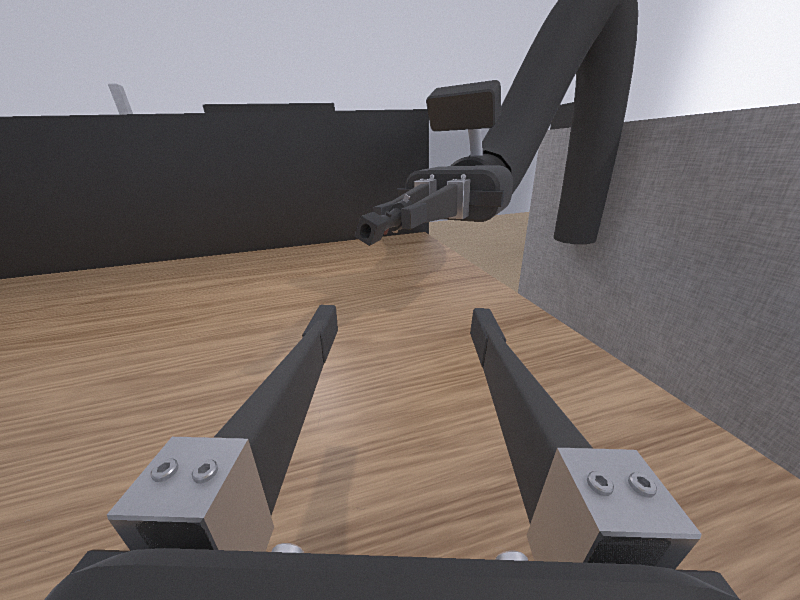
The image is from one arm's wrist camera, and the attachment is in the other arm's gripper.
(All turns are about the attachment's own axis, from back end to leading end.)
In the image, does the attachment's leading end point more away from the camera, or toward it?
Toward
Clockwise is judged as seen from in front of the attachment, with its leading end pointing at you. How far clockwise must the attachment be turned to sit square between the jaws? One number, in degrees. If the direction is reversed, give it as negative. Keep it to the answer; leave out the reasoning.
-26
